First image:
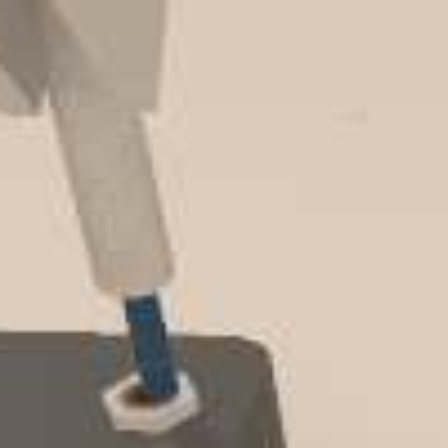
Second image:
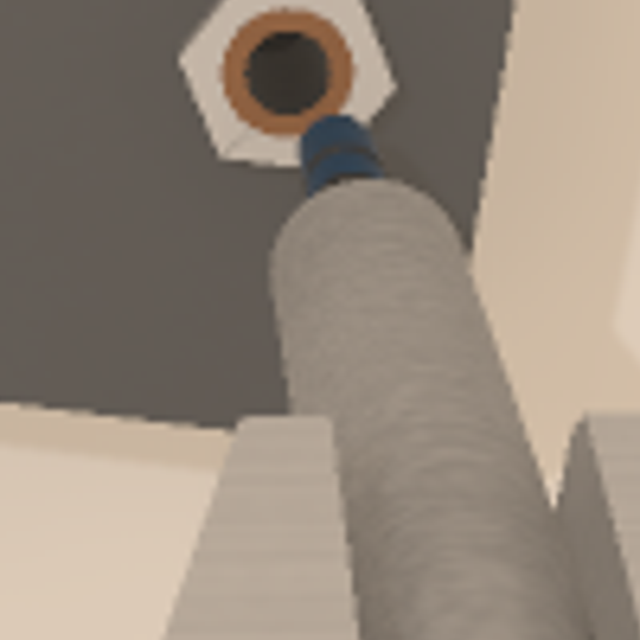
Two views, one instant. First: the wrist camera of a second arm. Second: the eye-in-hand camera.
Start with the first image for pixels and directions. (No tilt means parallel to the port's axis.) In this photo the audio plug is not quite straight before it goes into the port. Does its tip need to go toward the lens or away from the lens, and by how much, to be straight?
Toward the lens, 6°

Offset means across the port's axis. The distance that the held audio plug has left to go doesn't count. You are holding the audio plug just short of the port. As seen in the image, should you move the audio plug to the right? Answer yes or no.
No

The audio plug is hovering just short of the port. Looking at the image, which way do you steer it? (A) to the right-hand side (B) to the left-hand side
B

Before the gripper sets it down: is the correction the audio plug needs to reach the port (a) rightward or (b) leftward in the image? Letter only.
b

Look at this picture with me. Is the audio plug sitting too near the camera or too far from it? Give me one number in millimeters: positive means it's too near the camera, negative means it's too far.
+3 mm

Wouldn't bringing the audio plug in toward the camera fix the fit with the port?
No
